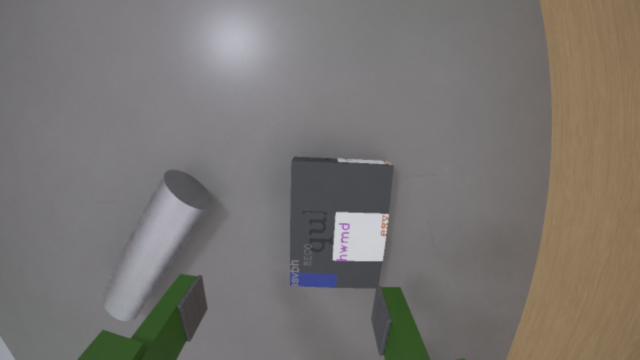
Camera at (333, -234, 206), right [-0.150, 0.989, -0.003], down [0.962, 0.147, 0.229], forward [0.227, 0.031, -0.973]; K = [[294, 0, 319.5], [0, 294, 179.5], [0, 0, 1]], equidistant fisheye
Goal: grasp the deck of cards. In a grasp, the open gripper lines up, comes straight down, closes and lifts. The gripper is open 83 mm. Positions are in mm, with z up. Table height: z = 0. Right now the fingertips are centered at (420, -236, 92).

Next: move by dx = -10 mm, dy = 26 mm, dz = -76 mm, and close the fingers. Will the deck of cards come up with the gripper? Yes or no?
Yes

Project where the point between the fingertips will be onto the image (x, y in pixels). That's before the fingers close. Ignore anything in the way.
(336, 228)

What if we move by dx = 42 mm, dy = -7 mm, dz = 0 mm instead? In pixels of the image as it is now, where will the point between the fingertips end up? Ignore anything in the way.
(267, 355)

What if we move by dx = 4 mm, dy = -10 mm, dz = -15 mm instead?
(270, 287)
